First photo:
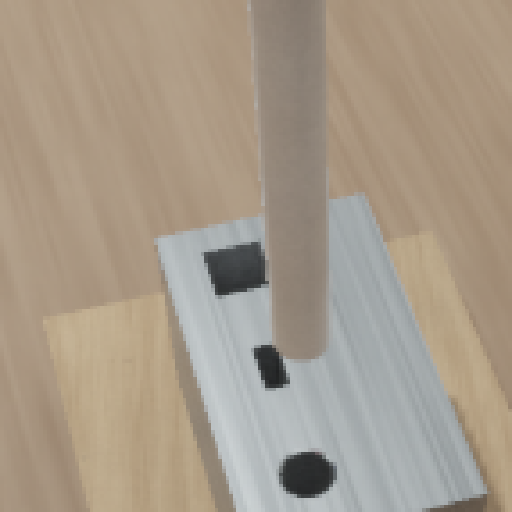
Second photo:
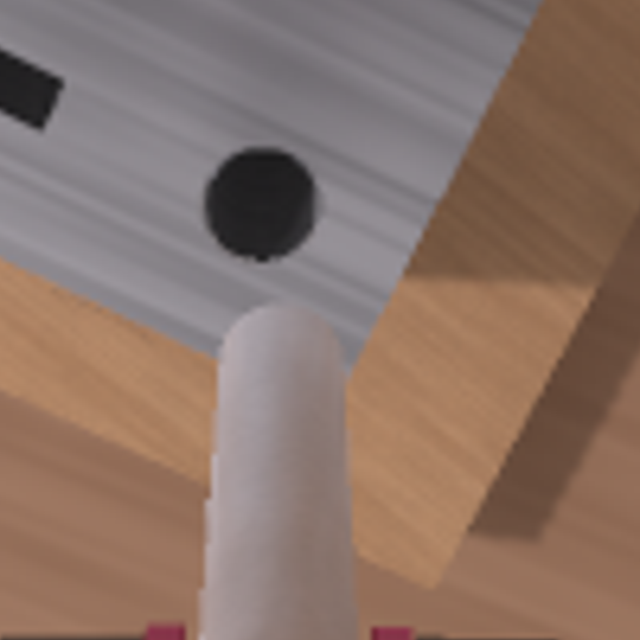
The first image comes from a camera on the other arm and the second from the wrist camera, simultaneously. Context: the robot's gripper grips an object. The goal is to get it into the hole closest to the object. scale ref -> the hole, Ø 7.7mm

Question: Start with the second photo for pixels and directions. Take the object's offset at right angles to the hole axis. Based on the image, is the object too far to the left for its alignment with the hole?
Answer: No
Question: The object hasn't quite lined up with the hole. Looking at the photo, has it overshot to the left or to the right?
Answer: It has overshot to the right.
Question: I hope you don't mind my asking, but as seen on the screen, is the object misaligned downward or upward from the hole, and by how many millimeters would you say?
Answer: Downward, 1 mm
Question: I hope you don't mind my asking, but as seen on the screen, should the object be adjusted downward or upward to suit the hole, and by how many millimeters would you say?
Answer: Upward, 1 mm
